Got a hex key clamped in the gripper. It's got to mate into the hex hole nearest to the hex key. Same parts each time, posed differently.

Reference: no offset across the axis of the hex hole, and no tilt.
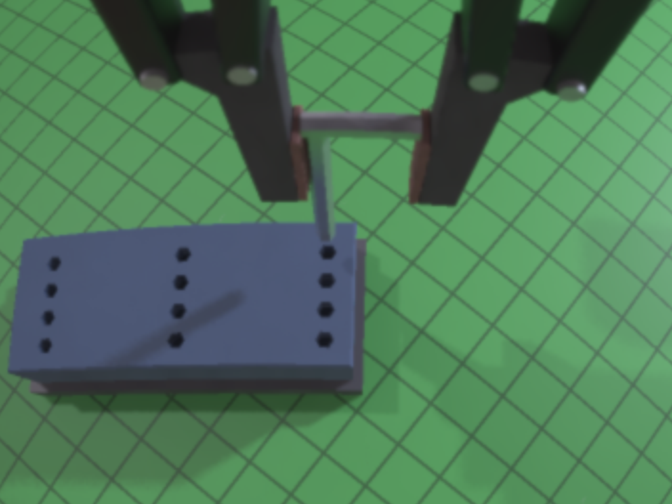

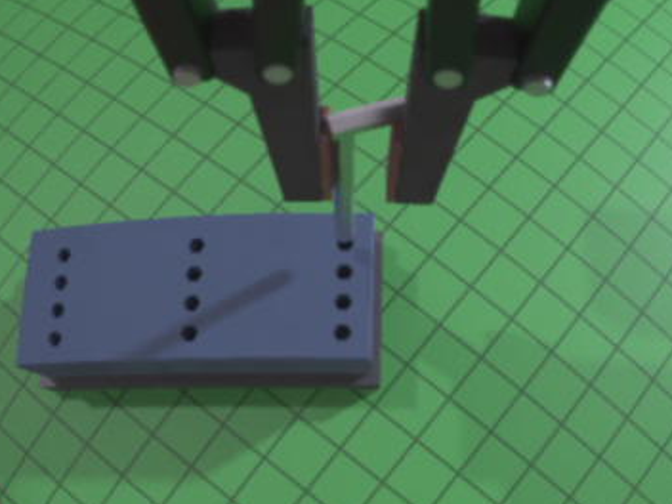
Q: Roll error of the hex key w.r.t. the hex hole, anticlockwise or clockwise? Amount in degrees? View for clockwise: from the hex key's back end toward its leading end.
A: 20° anticlockwise
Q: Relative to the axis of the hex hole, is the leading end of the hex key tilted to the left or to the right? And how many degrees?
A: 1° left
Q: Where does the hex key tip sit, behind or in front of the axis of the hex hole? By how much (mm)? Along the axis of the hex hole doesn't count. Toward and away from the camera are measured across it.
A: 1.2 mm in front
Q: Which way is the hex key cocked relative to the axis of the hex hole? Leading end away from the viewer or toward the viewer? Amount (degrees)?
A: 0°

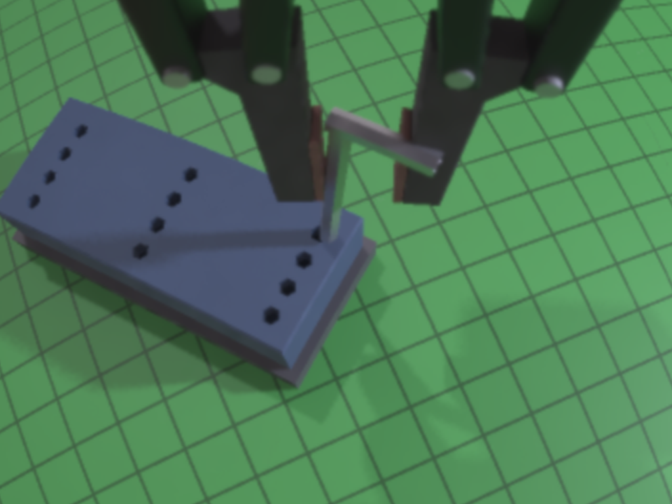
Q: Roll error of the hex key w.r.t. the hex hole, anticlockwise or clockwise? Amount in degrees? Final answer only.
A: 4° anticlockwise
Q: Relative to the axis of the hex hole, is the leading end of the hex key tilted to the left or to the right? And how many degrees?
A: 5° left
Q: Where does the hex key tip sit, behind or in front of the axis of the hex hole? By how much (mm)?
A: 1.6 mm in front
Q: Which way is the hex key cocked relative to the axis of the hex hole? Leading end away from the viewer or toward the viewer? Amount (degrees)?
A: 0°

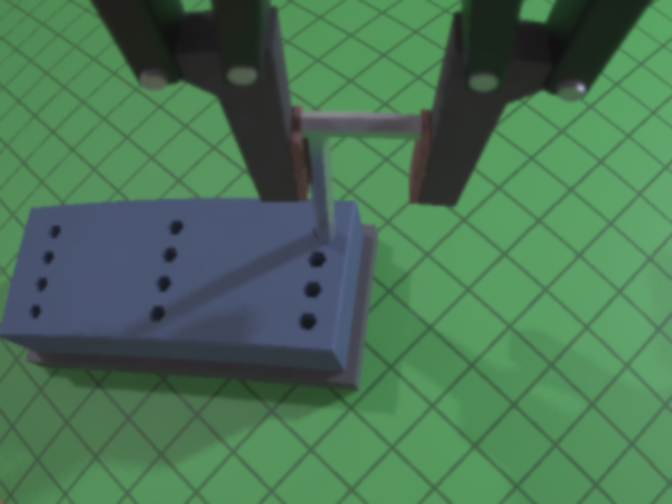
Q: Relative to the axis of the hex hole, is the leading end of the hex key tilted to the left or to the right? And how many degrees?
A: 5° left
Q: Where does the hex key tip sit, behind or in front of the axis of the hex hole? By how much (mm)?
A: 2.1 mm in front
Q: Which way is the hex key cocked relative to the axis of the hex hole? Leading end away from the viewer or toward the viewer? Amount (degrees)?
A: 5° away

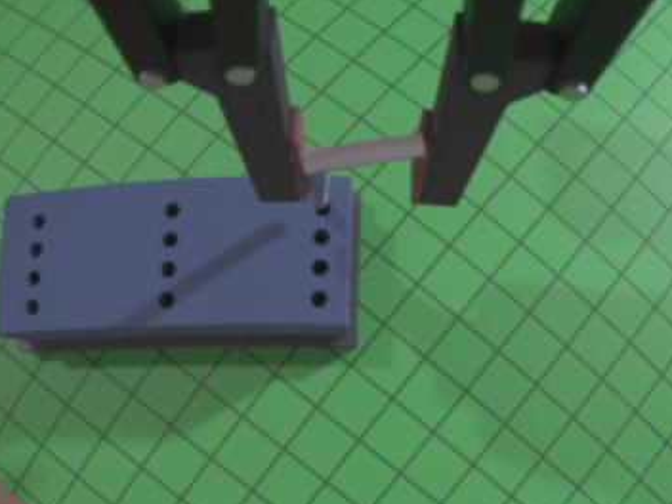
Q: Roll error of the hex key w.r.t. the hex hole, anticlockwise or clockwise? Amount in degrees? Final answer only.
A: 12° anticlockwise
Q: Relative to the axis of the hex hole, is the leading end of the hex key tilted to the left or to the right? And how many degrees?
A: 1° left
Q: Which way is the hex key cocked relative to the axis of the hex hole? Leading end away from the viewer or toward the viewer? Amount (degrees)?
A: 10° away

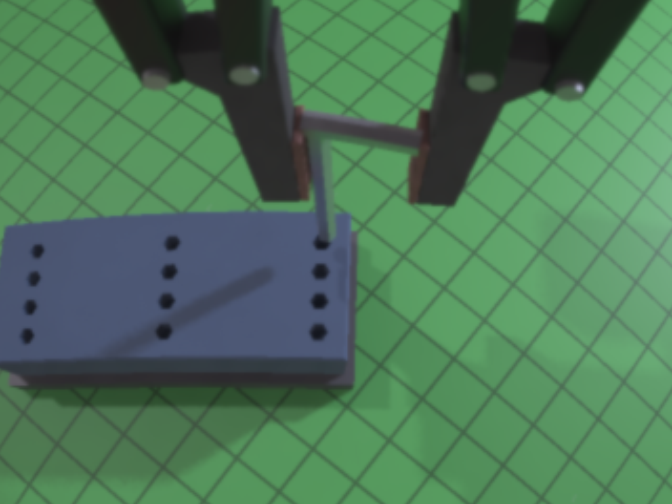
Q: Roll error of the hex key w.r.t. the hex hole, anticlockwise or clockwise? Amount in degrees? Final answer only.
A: 11° clockwise
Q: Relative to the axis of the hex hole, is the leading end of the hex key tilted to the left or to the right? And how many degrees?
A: 3° right
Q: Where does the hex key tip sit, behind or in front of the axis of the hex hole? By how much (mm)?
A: 1.1 mm in front
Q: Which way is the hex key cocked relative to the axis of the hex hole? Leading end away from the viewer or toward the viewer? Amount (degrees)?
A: 0°

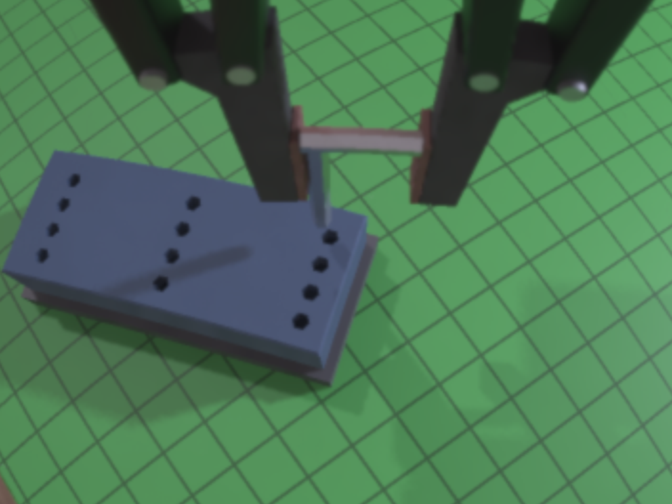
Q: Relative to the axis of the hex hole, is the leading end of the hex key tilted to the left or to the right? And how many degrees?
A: 1° left
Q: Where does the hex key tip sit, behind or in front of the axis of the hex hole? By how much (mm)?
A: 0.9 mm behind
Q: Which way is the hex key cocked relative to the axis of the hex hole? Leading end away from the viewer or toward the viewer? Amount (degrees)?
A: 8° away

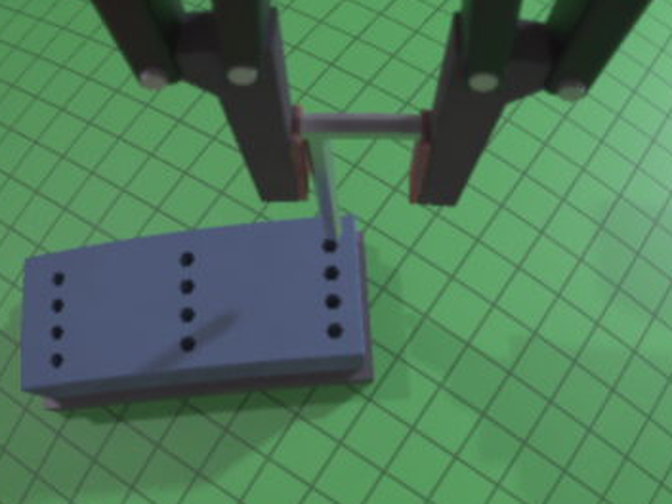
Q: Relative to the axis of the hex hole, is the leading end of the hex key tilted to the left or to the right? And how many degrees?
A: 2° right
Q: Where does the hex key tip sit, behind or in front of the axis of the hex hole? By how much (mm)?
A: 3.1 mm in front
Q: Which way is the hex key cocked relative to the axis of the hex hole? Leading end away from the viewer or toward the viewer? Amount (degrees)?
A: 0°
